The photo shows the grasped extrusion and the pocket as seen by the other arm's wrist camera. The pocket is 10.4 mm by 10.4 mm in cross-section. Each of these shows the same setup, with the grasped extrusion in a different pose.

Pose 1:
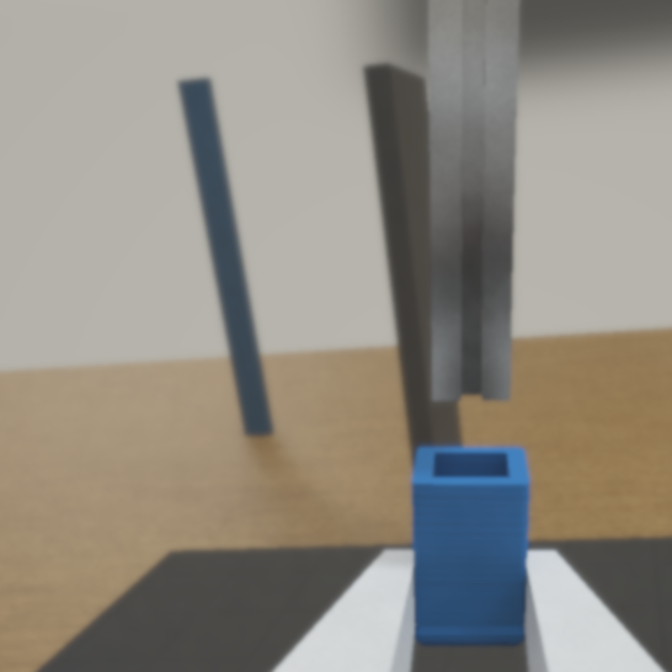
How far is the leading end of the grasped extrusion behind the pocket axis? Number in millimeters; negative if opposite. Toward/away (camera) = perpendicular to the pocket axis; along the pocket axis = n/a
0
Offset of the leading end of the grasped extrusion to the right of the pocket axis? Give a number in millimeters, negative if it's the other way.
0
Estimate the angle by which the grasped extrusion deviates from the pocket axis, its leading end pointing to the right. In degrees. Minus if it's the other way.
0
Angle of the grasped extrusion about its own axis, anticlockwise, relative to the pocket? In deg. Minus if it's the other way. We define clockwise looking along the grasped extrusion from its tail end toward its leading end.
0

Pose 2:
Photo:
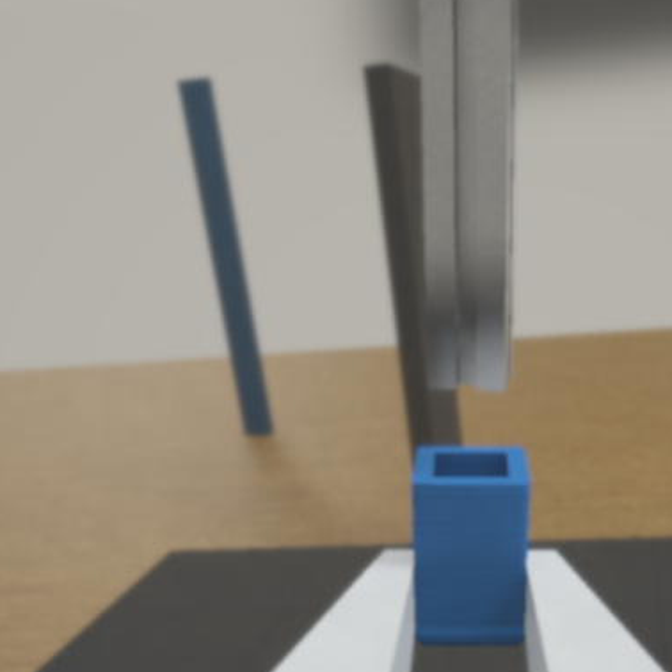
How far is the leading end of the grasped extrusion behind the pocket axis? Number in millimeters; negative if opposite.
0
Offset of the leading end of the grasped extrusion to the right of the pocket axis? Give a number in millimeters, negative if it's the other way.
0
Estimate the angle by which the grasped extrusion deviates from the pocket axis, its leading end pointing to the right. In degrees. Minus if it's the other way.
1
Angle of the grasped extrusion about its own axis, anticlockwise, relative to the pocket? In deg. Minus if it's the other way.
-8

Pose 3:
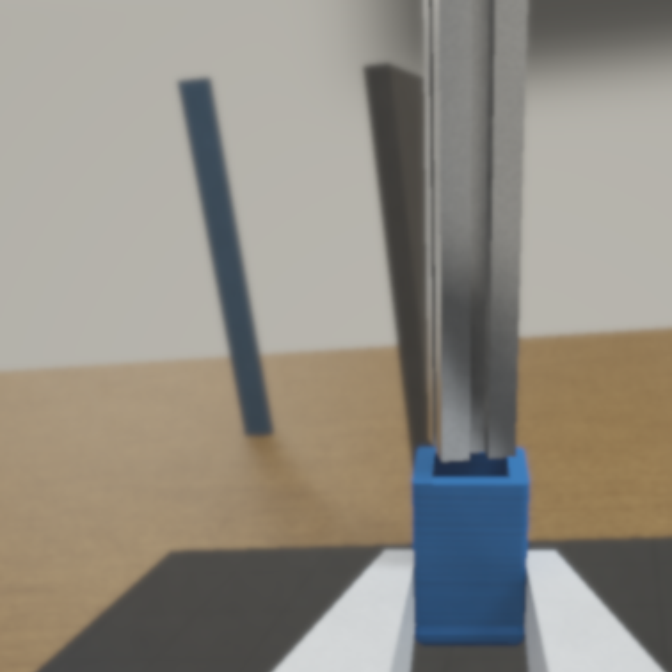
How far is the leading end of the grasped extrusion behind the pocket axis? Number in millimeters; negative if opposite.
0
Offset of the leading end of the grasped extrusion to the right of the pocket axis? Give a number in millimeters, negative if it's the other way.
0
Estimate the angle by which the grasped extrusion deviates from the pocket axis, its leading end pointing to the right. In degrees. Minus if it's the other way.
0
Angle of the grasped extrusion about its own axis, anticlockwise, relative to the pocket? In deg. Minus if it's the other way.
13

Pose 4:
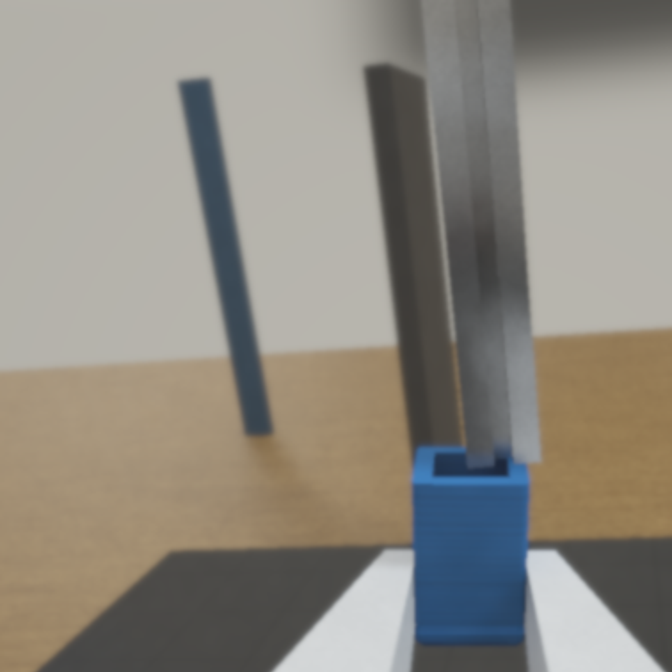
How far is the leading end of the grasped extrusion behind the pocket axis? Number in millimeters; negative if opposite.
3
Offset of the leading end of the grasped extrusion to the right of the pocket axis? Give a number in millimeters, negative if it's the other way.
4
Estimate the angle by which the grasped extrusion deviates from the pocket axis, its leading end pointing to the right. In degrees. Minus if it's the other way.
6
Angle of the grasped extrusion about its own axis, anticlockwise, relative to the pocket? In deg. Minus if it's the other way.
1
